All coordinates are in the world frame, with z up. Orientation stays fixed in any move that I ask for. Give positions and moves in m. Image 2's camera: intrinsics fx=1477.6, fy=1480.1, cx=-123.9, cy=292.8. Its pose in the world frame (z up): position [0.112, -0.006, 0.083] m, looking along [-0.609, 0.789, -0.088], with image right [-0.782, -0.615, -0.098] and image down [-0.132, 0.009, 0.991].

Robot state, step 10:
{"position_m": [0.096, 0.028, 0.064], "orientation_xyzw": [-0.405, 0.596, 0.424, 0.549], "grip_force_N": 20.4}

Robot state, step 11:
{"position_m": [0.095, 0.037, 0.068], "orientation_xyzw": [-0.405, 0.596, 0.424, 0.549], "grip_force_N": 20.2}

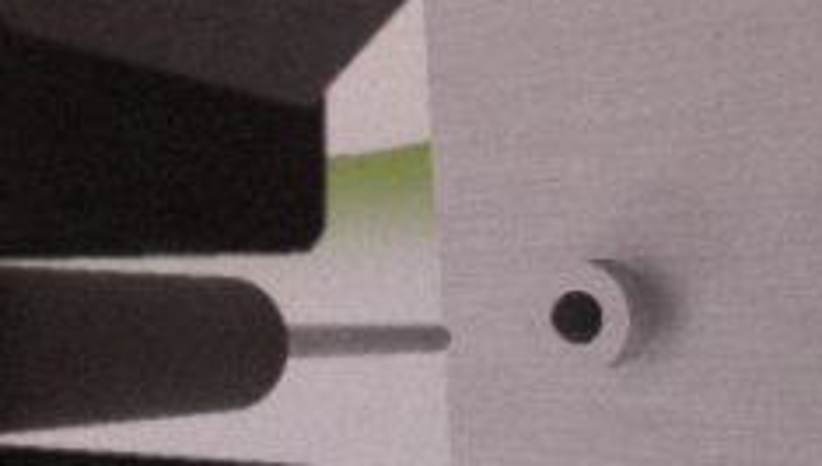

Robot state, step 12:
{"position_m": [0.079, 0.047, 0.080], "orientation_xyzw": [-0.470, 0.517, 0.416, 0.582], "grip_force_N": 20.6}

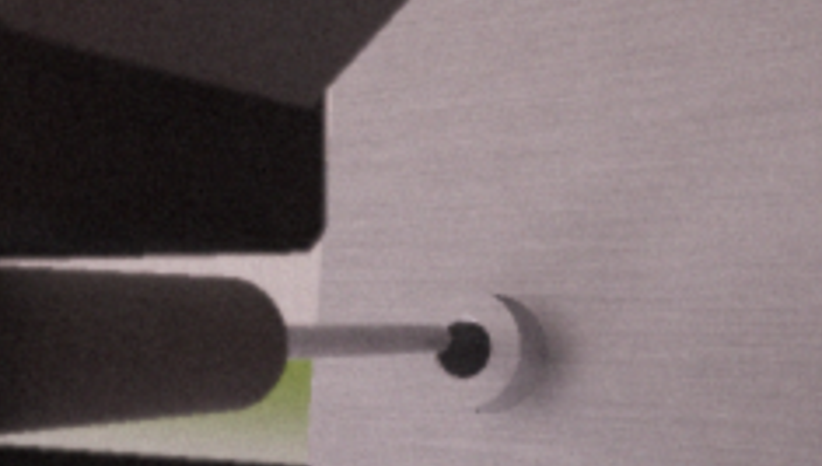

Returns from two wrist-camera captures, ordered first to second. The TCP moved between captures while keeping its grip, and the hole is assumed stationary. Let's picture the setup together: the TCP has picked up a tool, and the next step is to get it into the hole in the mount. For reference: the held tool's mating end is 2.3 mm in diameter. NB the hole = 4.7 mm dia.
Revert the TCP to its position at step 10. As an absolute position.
[0.096, 0.028, 0.064]
